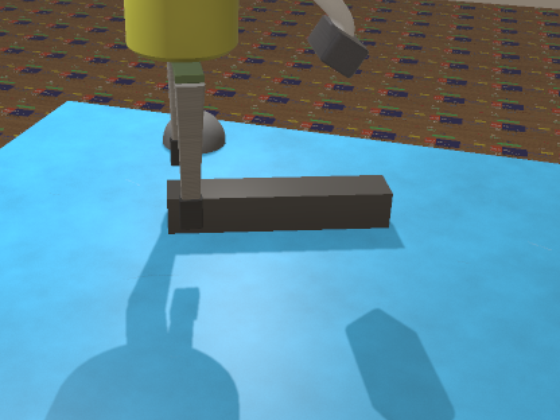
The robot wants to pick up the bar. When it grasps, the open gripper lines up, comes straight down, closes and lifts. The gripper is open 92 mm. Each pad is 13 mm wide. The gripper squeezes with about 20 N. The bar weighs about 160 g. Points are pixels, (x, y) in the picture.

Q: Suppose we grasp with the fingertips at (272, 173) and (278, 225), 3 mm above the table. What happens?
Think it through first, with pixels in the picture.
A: Way in: a finger hits the bar at (270, 195).
Answer: A finger hits the bar on the way in.
